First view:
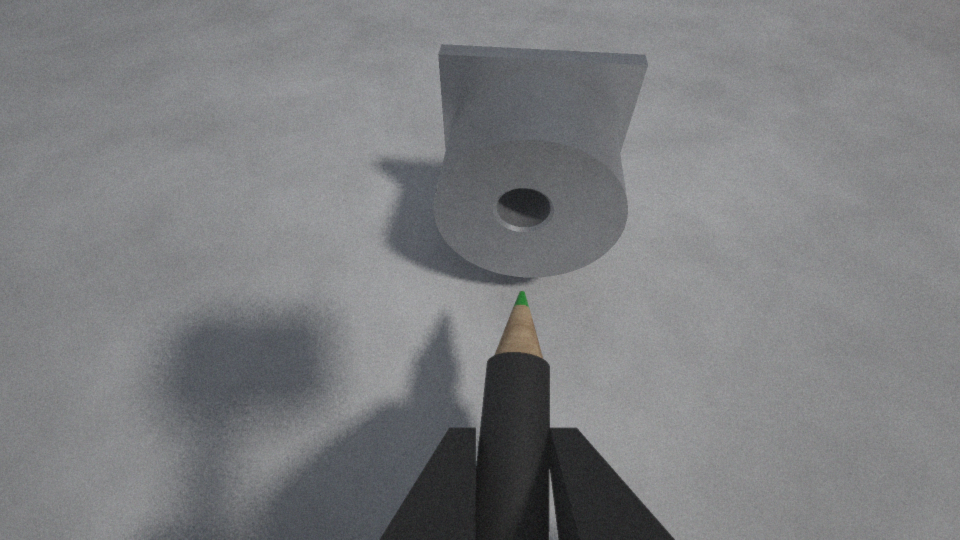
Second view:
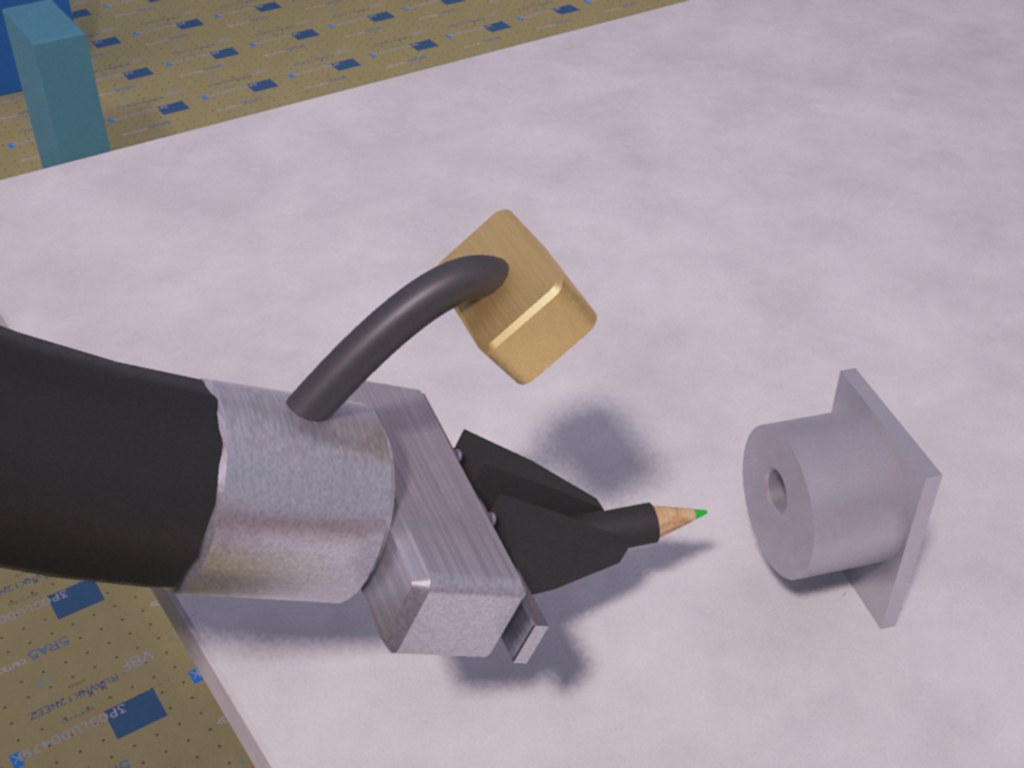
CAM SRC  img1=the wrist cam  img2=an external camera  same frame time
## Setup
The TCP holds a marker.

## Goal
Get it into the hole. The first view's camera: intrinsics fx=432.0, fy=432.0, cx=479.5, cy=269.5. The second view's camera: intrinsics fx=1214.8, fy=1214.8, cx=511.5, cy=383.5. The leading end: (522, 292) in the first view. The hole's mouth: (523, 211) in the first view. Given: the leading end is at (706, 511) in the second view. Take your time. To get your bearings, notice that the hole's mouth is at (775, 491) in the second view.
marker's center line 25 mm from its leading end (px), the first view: (517, 377)
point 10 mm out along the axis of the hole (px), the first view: (521, 234)
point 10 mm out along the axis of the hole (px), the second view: (751, 495)
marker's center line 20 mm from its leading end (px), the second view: (657, 521)
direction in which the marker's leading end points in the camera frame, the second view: [0.96, -0.16, 0.22]
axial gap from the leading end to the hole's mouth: 29.0 mm
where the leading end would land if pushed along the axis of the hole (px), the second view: (775, 498)
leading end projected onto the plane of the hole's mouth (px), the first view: (526, 217)
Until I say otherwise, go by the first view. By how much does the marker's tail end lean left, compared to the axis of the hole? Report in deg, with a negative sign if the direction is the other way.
0
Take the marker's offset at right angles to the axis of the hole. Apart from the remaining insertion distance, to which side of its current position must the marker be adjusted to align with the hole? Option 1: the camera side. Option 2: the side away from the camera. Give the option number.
1
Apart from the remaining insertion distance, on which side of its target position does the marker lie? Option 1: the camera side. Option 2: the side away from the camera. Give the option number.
2
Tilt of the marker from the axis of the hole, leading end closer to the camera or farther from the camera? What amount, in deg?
0°
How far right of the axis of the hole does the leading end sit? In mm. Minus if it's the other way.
1.1
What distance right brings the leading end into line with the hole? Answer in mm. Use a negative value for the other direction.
-1.1
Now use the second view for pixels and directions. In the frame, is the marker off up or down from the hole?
down
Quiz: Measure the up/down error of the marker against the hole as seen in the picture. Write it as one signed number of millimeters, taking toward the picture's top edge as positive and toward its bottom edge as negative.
-2.8 mm
